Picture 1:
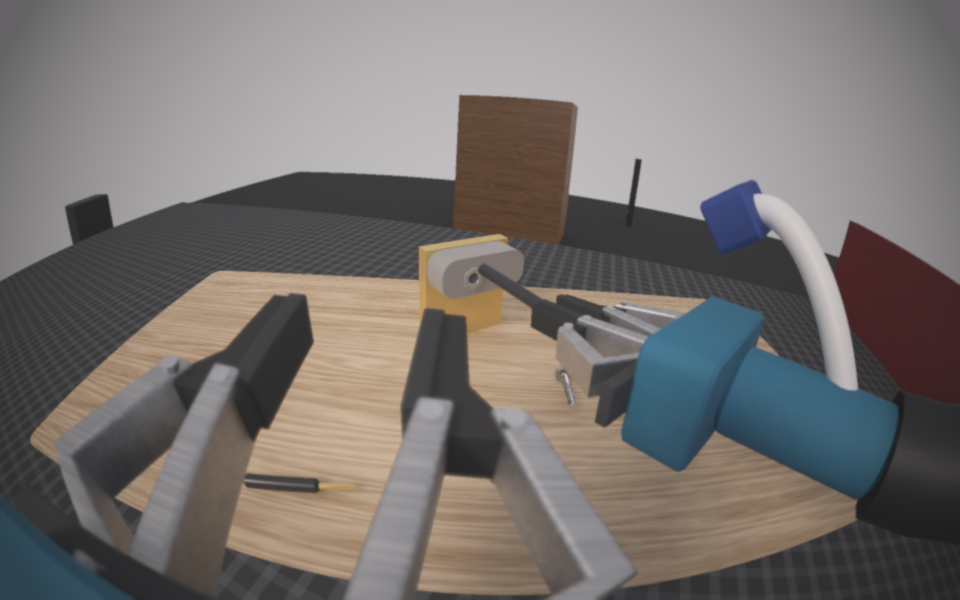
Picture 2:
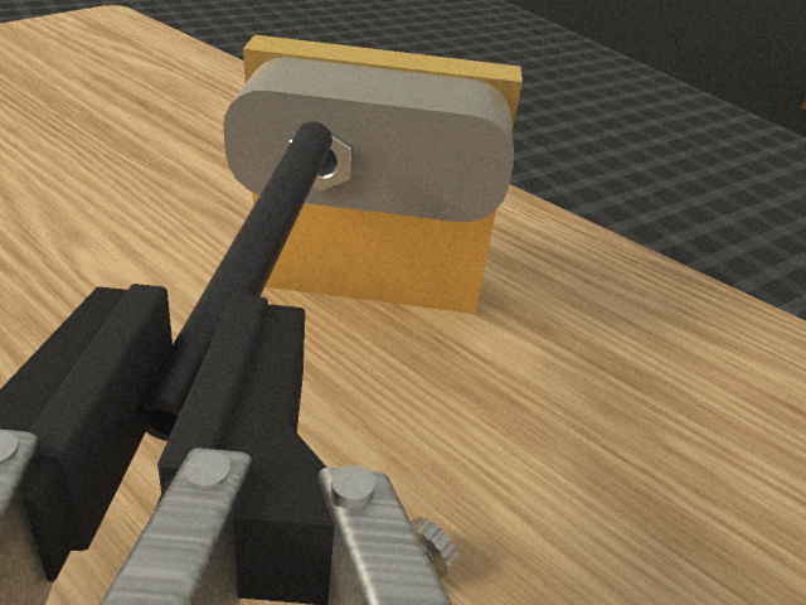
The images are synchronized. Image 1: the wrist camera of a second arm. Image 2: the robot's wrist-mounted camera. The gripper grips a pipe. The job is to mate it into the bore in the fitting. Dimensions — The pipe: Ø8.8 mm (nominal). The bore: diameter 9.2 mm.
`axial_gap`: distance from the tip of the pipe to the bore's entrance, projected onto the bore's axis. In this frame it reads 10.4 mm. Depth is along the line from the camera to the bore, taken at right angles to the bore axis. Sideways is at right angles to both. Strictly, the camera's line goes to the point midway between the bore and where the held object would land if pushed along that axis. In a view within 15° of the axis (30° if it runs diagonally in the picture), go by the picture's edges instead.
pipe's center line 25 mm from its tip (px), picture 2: (288, 188)
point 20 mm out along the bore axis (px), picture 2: (304, 199)
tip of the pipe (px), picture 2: (314, 138)
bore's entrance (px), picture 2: (320, 161)
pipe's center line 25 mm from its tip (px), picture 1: (502, 281)
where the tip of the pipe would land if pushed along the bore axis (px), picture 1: (475, 264)
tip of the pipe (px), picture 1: (483, 269)
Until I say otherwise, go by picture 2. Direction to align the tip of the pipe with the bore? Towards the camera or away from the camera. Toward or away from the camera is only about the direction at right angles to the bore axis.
away
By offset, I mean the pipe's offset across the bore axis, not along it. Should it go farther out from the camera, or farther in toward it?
Farther out from the camera, 11 mm.
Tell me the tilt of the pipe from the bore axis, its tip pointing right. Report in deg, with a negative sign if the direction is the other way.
+2
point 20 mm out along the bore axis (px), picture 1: (488, 288)
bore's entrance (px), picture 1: (473, 278)
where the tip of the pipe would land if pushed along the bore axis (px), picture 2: (322, 120)
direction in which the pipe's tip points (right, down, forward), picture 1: [-0.54, -0.40, 0.74]
